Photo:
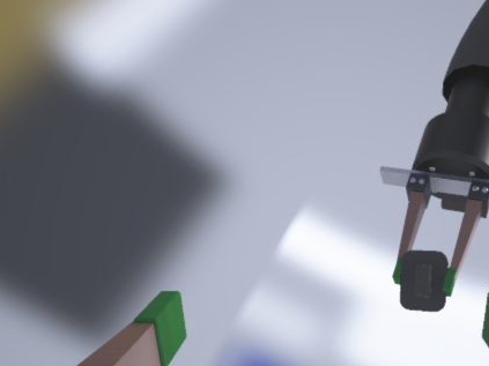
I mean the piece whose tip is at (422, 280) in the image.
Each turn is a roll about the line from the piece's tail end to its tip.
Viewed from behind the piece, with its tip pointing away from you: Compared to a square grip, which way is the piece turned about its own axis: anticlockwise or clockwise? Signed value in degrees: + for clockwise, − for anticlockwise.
9

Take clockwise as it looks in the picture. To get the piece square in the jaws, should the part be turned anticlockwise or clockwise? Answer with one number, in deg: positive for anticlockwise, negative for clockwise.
-9
